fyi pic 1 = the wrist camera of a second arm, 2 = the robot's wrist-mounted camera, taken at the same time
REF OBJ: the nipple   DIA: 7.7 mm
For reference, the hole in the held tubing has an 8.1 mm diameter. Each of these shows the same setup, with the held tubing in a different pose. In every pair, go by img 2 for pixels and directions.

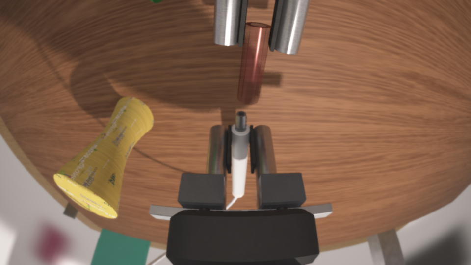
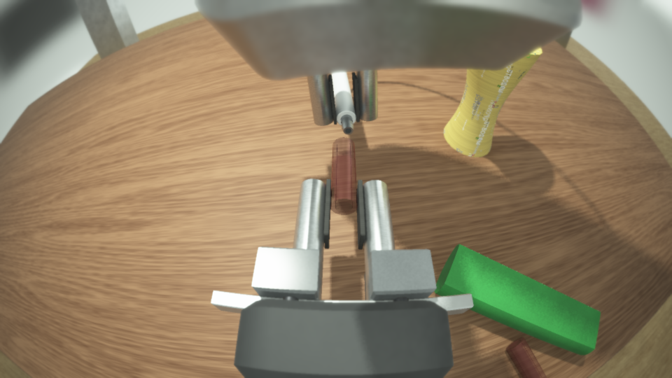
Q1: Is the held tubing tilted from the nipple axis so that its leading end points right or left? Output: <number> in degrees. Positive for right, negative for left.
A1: 4.3
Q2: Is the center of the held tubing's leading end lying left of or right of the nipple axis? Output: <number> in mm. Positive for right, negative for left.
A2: -4
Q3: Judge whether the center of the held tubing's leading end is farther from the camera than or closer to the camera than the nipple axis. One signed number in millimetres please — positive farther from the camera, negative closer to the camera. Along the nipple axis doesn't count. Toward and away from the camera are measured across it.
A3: 3
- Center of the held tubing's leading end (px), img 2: (343, 145)
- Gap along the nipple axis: 10 mm

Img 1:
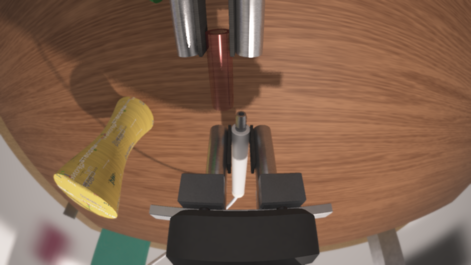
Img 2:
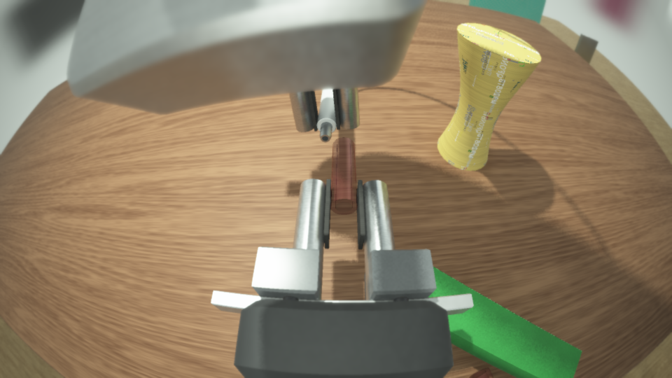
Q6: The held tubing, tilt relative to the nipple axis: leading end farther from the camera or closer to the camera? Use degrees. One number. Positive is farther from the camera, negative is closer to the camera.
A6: -0.1
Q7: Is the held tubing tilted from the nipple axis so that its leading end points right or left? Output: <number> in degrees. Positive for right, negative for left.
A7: -1.3
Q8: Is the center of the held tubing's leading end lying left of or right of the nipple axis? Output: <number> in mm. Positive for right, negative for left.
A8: 11
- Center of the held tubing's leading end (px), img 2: (343, 145)
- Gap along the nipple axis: 6 mm

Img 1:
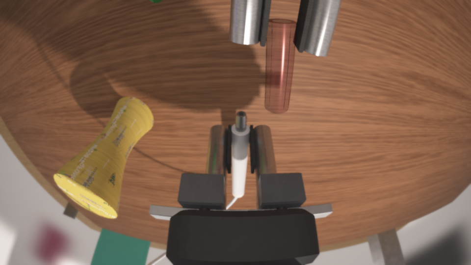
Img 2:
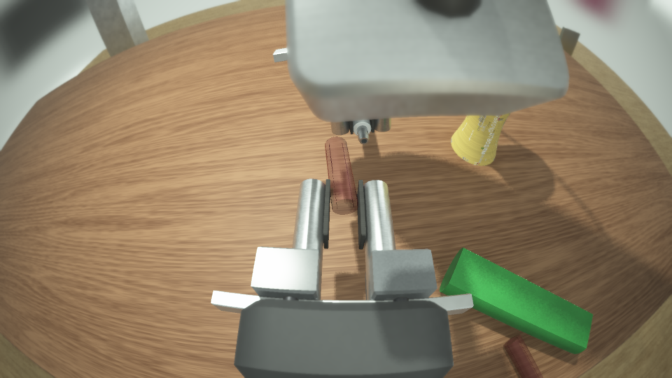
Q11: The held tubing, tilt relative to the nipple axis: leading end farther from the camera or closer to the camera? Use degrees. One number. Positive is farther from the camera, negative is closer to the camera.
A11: -1.8
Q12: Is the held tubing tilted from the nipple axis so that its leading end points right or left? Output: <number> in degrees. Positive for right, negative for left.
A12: -4.0
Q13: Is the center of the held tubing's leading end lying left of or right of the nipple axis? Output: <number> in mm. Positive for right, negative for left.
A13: -18
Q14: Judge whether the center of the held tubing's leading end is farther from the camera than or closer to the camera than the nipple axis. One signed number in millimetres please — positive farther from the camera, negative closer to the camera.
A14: -12
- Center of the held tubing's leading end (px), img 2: (335, 144)
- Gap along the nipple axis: 15 mm
